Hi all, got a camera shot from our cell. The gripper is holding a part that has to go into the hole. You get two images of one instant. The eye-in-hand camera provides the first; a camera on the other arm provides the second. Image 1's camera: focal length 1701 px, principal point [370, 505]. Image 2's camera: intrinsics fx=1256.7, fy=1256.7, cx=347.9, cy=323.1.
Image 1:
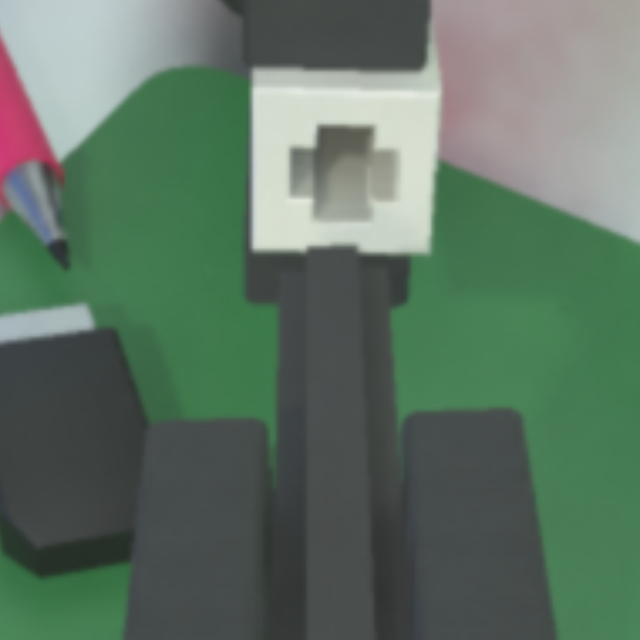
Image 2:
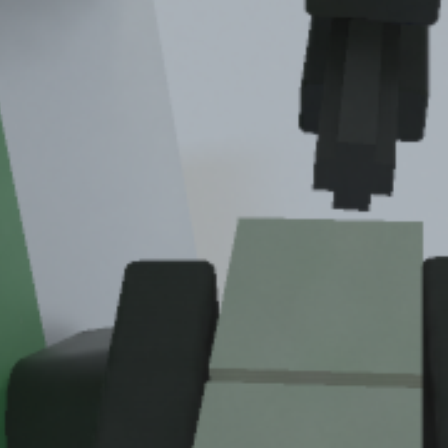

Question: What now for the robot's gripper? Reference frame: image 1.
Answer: Turn the part 4° clockwise, as seen from its rear end. Shift the part 1.2 mm right and 1.4 mm farther from the camera. Then slide it straight in.

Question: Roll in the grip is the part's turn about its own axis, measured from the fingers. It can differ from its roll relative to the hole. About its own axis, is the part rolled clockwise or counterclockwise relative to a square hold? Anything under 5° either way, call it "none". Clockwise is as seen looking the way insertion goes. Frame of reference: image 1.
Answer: none
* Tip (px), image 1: [334, 291]
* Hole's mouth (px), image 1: [343, 175]
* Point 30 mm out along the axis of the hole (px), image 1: [349, 343]
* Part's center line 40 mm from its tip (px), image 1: [340, 588]
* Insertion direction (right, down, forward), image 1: [-0.03, -0.65, 0.76]
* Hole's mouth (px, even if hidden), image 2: [331, 289]
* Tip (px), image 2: [353, 177]
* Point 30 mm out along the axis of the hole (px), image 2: [345, 139]
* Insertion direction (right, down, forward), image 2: [-0.05, 0.65, -0.76]
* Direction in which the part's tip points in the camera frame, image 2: [-0.05, 0.65, -0.76]
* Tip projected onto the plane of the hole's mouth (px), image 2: [343, 298]
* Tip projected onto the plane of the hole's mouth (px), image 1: [331, 164]
